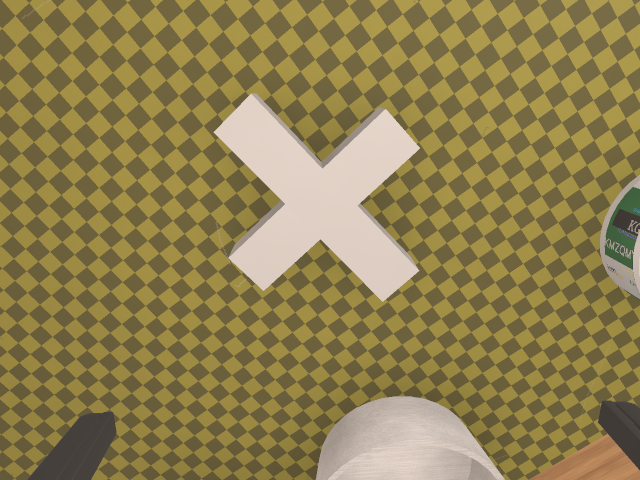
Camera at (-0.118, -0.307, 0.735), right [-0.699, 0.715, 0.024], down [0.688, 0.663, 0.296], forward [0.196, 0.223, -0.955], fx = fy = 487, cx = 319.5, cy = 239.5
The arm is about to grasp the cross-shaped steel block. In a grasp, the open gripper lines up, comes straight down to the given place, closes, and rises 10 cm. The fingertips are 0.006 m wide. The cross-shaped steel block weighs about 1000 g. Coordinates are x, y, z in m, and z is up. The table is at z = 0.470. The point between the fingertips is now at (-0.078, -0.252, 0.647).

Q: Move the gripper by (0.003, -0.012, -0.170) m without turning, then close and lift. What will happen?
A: It's held firmly, and lifts cleanly.

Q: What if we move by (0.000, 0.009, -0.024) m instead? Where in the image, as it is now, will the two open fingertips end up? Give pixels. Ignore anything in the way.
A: (178, 381) and (566, 373)

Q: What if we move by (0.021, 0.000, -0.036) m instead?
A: (117, 386) and (471, 378)

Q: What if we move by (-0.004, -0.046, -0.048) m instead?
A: (57, 210) and (421, 204)

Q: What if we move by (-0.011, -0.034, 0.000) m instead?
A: (6, 285) and (540, 276)

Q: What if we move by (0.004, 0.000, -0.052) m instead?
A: (169, 323) and (495, 317)
